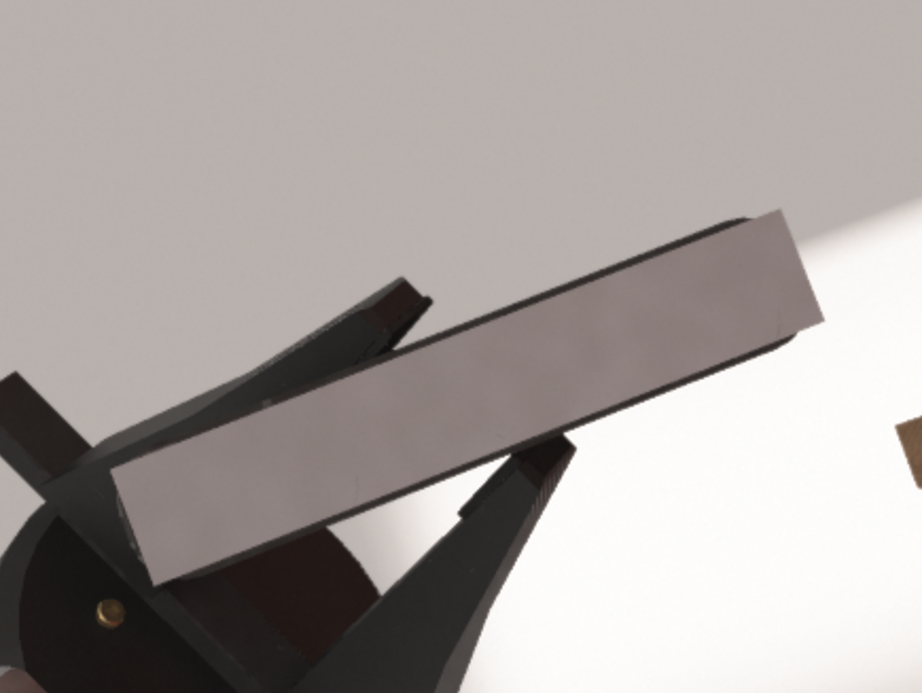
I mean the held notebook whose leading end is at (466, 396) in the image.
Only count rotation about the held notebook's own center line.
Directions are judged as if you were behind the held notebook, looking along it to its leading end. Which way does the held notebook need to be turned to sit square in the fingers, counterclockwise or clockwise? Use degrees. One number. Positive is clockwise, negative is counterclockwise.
24
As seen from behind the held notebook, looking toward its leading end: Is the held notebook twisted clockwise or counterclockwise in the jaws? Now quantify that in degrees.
counterclockwise, 24°
